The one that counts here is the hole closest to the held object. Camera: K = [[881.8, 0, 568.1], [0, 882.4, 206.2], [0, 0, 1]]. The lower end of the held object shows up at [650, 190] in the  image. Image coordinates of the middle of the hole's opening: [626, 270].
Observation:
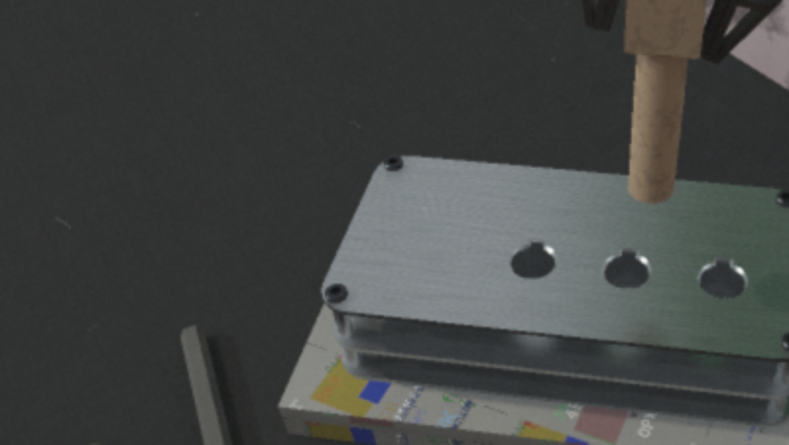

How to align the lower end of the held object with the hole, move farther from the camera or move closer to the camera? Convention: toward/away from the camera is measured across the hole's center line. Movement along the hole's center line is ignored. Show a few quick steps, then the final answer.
Tip at [650, 190], hole at [626, 270]
Gap along the axis ≈ 34.0 mm
Pushed straight in, it lands at [644, 275]
Its miss has a component of 3.5 px closer to the camera
Scale that way ≈ 2.5 px/mm
Offset = 3.5 / 2.5 = 1.4 mm
Answer: Farther
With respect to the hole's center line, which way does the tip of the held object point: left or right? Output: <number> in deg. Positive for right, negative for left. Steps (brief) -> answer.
Tip at [650, 190]
50 mm back along its center line: [664, 28]
If it were straight, that would be at [663, 28]
The difference has a component of 1.5 px right
At about 4.37 px/mm, that's 1.5 / 4.37 = 0.3 mm
Its top leans asin(0.3 / 50) = 0° that way
Answer: 0
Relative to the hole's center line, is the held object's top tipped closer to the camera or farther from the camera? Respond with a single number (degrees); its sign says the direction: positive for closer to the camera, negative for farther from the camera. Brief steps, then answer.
If it were straight, the held object would be seen about 48° from end-on
It's seen about 48° from end-on
Its top leans 48 - 48 = 0°
Answer: 0
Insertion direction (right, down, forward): [0.01, 0.73, 0.69]
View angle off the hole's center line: 43 degrees
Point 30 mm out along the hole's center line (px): [630, 196]
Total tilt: 0 degrees
